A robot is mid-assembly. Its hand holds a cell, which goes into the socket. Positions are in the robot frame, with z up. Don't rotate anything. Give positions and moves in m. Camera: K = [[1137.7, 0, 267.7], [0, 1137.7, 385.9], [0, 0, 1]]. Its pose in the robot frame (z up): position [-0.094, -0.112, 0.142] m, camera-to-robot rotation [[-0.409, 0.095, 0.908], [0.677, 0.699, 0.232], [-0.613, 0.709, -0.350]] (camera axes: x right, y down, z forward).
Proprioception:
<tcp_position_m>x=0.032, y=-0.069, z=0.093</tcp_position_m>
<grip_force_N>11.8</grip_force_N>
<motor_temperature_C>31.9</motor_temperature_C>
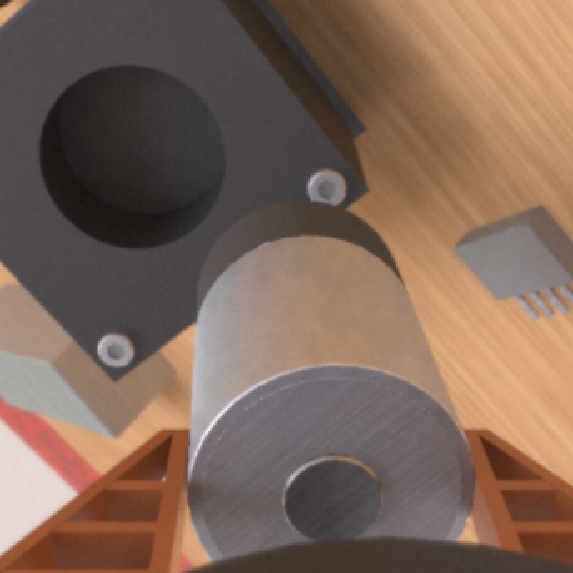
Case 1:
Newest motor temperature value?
31.9 C
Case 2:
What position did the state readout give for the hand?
x=0.032, y=-0.069, z=0.093
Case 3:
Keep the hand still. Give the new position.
x=0.032, y=-0.069, z=0.093
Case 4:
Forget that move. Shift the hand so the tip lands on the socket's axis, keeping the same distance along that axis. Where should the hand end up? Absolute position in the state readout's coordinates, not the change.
x=0.037, y=-0.100, z=0.104
